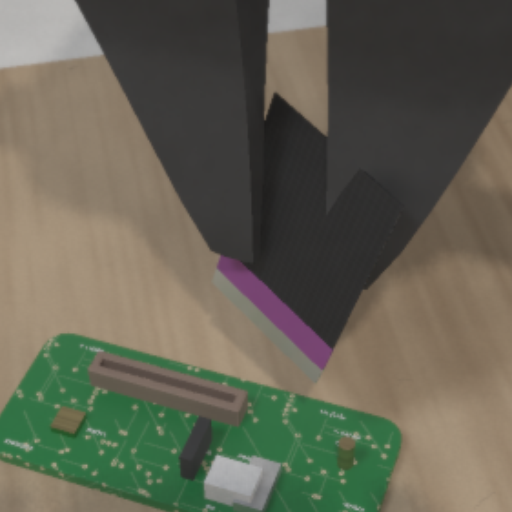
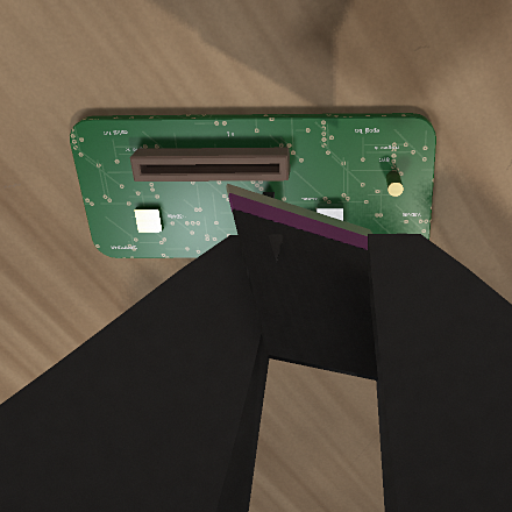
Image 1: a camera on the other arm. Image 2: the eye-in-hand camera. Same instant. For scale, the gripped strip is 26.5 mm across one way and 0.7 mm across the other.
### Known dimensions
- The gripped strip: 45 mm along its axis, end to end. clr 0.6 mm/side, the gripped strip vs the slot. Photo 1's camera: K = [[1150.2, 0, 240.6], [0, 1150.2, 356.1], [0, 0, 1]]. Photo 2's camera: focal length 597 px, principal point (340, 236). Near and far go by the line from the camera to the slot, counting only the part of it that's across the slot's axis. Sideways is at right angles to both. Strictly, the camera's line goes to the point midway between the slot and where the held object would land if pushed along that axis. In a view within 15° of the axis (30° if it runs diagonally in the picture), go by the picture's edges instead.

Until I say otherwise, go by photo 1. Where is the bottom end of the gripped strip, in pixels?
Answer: (263, 331)
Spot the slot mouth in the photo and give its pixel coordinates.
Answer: (166, 379)
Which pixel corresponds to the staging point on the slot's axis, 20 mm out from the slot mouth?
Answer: (159, 308)
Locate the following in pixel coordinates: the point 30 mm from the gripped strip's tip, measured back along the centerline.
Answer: (310, 216)
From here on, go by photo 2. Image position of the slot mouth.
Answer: (209, 169)
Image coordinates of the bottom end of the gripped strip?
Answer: (301, 209)
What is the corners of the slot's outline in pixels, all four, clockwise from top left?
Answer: (139, 165), (278, 164), (279, 173), (140, 174)
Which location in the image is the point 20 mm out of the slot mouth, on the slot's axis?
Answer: (186, 212)
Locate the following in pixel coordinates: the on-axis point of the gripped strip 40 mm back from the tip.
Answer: (372, 353)
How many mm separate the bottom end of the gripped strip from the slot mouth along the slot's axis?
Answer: 20.4 mm
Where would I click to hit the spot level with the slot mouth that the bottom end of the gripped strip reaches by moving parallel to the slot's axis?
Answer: (307, 165)
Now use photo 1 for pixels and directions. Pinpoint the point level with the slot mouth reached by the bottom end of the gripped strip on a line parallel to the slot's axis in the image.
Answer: (264, 403)
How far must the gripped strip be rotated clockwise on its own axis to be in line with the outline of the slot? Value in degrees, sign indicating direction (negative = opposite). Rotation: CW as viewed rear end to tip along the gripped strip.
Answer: -26
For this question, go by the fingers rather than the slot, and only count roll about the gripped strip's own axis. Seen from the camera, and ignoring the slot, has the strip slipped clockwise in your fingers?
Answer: Yes
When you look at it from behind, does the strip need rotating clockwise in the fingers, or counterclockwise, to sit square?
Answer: counterclockwise
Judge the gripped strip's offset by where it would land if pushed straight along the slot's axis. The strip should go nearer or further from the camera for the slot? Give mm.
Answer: Further, 7.3 mm.
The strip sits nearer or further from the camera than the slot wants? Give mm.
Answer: Nearer, 7.3 mm.
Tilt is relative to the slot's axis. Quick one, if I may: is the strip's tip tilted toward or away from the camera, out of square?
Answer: Away
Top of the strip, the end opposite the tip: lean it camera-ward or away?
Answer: Away
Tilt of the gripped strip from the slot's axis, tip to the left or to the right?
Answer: left
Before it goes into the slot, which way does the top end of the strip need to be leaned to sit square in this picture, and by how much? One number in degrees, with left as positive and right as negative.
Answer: 14°
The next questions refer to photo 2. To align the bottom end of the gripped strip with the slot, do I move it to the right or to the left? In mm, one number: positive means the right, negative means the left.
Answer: -18.0
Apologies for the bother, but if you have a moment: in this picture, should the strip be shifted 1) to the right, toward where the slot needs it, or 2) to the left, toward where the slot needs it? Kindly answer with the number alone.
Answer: 2
